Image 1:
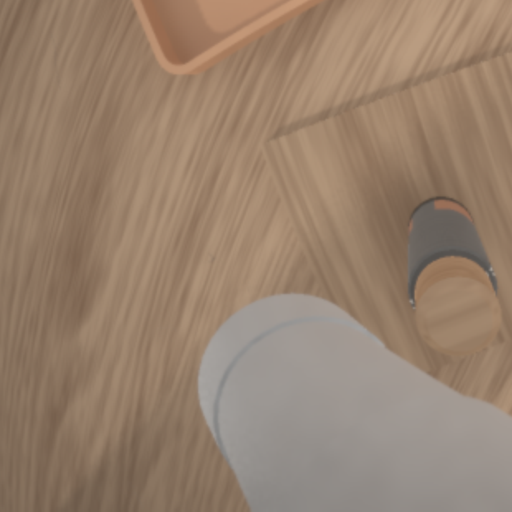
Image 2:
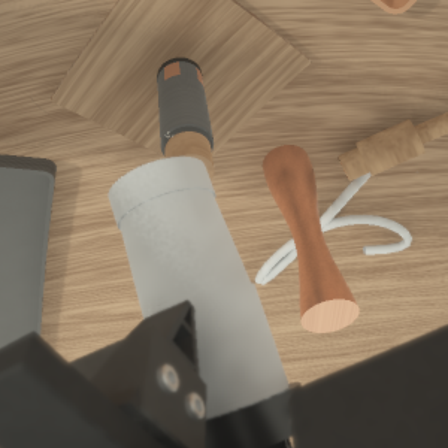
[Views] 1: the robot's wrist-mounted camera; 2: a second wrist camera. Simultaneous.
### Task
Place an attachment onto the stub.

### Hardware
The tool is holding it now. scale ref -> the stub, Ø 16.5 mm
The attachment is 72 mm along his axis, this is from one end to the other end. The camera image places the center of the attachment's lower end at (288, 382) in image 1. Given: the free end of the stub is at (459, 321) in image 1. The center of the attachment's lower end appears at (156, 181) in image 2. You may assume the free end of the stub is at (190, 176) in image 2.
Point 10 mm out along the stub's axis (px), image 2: (193, 196)

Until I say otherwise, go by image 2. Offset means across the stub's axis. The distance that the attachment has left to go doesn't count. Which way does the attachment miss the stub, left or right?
left

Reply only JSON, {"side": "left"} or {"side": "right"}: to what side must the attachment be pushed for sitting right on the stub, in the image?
{"side": "right"}
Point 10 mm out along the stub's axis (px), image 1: (464, 343)

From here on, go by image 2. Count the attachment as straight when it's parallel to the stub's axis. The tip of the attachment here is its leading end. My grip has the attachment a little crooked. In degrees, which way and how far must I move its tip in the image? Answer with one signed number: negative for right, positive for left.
-13.2°

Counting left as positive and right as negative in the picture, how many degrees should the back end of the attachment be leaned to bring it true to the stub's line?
13.2°
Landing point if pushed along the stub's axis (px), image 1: (316, 307)
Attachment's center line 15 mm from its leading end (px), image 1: (331, 434)

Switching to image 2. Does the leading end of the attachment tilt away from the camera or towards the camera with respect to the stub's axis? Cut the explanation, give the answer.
Towards

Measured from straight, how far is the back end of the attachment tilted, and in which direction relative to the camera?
26.6°, away from the camera

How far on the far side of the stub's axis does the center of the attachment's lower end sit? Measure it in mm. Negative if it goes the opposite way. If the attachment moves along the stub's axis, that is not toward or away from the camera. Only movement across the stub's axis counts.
-24.9

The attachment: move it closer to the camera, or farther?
Farther
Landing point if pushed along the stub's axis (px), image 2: (154, 119)

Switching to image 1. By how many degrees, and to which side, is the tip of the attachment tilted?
29.3° to the left
